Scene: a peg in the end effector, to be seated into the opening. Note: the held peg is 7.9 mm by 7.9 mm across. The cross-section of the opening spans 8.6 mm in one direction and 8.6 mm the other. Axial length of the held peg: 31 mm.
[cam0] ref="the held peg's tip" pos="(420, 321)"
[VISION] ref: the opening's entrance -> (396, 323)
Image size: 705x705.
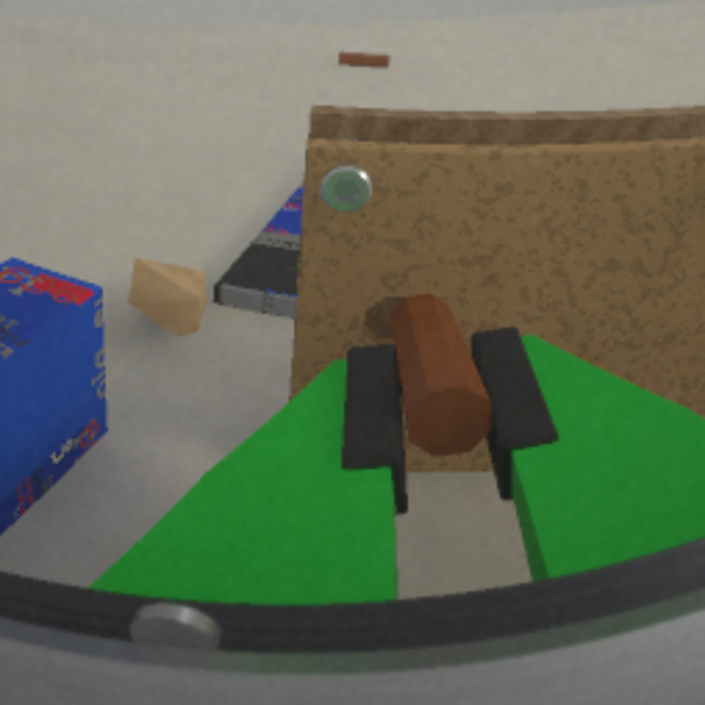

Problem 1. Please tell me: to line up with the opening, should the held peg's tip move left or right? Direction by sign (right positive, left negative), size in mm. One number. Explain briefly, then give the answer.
Tip at (420, 321), opening at (396, 323)
Gap along the axis ≈ 1.8 mm
Pushed straight in, it lands at (420, 314)
Its miss has a component of 24.8 px right
Scale that way ≈ 7.46 px/mm
Offset = 24.8 / 7.46 = 3.3 mm
Answer: -3.3
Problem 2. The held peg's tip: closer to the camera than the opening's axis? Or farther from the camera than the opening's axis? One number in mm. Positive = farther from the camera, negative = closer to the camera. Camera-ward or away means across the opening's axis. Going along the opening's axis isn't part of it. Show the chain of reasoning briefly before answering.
Tip at (420, 321), opening at (396, 323)
Gap along the axis ≈ 1.8 mm
Pushed straight in, it lands at (420, 314)
Its miss has a component of 5.5 px closer to the camera
Scale that way ≈ 5.95 px/mm
Offset = 5.5 / 5.95 = 0.9 mm
Answer: -0.9
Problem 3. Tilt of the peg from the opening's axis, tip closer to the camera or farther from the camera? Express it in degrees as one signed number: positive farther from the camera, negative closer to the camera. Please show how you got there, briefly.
Tip at (420, 321)
30 mm back along its center line: (448, 418)
If it were straight, that would be at (439, 459)
The difference has a component of 36.2 px closer to the camera
At about 7.14 px/mm, that's 36.2 / 7.14 = 5.1 mm
Its tail end leans asin(5.1 / 30) = 10° that way, so its tip points farther from the camera
Answer: +10
